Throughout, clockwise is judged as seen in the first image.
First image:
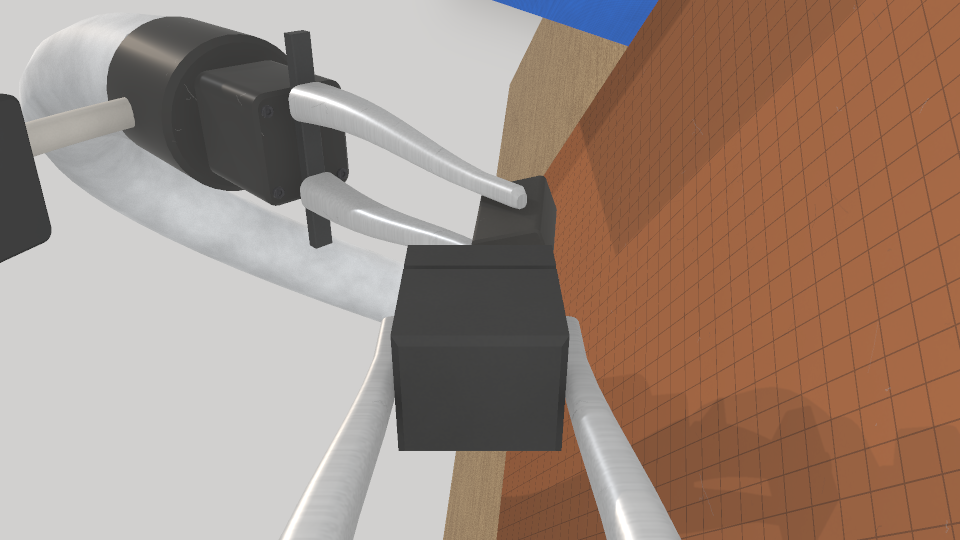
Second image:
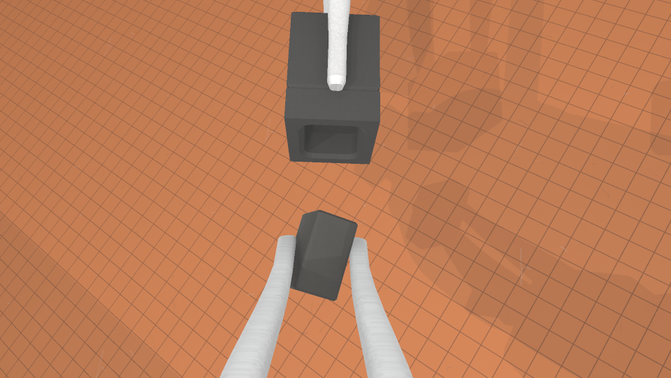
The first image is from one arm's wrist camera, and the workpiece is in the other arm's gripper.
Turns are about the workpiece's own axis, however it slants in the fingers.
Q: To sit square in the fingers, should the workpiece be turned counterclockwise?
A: No
